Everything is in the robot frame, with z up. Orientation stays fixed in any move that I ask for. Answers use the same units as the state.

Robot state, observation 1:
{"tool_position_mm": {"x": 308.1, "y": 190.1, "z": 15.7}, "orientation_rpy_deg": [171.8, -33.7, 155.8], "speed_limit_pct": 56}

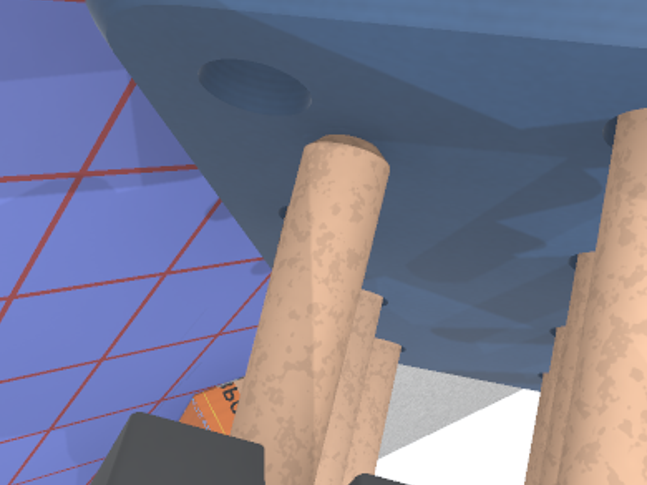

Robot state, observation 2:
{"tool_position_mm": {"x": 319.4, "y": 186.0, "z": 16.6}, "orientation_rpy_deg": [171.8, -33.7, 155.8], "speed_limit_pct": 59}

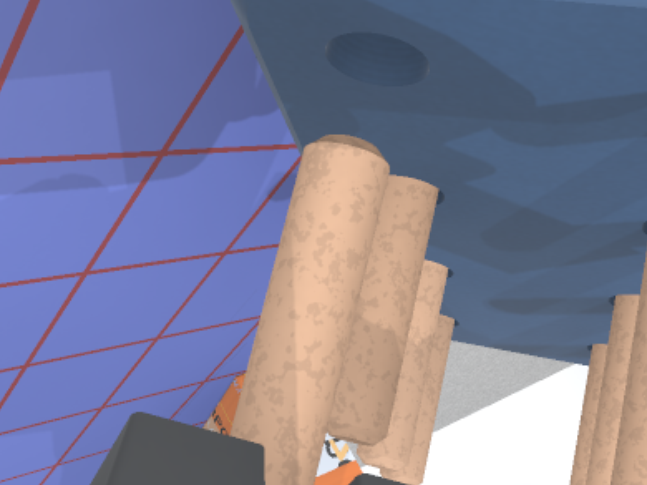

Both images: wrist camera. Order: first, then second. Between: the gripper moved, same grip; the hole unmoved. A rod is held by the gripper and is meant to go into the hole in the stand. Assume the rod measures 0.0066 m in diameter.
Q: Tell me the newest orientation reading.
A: [171.8, -33.7, 155.8]
